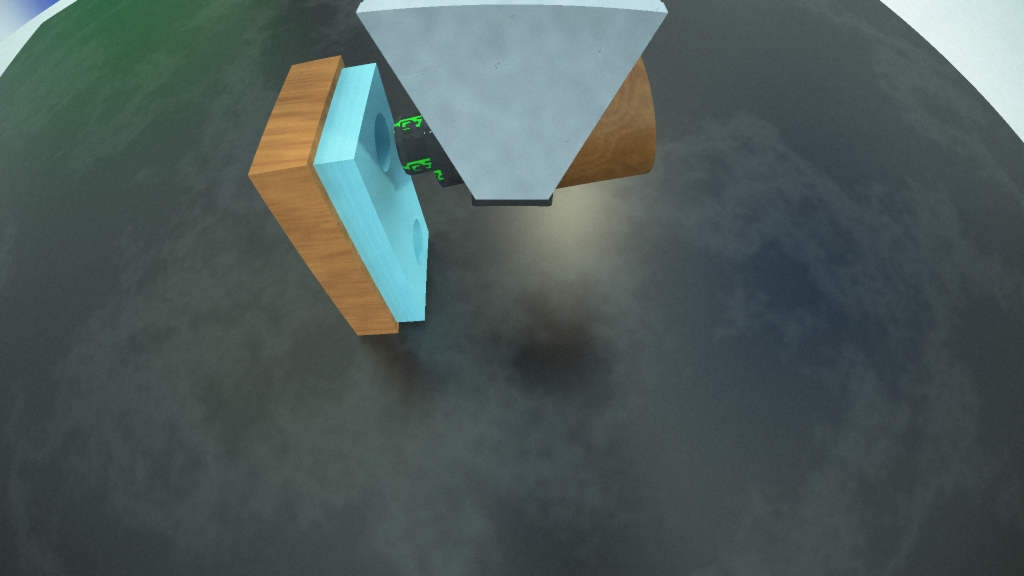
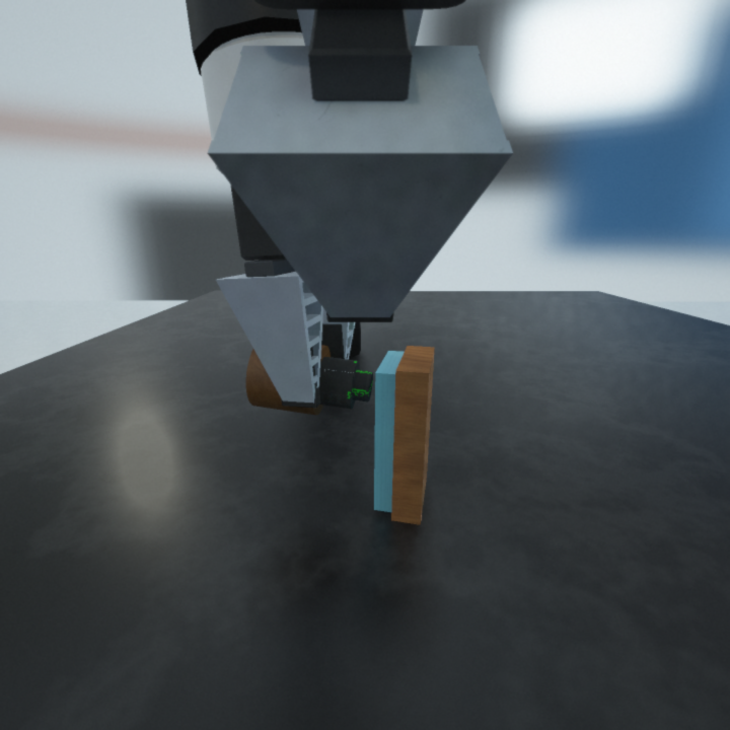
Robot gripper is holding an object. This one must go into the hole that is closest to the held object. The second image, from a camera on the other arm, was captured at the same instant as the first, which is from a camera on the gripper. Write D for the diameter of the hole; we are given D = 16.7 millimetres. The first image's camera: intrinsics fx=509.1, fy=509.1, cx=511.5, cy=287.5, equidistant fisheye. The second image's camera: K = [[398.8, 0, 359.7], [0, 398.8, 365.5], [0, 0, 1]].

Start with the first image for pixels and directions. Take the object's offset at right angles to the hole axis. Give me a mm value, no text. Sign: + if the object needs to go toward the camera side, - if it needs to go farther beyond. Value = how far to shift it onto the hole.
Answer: -3
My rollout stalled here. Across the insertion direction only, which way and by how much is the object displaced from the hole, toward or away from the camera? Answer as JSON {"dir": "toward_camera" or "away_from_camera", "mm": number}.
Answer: {"dir": "toward_camera", "mm": 3}
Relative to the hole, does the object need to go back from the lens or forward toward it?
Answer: Back from the lens, 3 mm.
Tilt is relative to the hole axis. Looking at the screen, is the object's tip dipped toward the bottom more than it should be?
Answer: Yes
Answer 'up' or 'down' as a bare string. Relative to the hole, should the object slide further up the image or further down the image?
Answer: up
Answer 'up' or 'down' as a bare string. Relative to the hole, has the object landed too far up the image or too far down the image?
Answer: down
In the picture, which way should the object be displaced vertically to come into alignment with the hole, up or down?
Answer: Up
